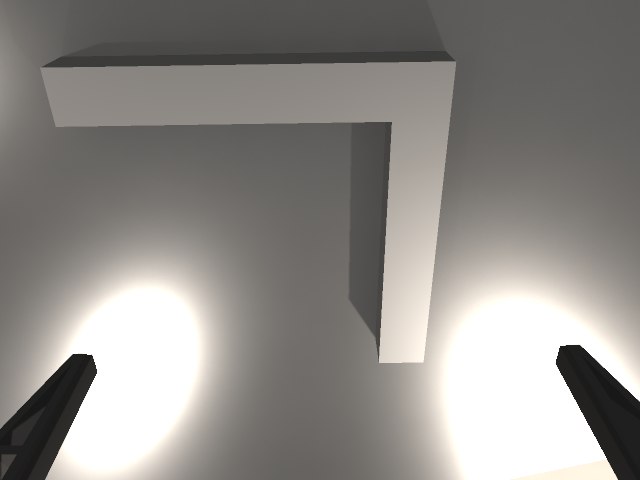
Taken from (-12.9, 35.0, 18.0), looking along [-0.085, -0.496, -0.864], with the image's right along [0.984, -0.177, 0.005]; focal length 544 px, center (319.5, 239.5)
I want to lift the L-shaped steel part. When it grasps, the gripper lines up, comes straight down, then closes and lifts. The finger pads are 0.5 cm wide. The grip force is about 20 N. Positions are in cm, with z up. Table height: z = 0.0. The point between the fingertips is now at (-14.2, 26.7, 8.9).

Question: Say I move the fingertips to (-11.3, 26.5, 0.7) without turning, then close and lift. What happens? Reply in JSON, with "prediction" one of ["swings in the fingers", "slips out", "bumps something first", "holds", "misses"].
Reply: {"prediction": "holds"}
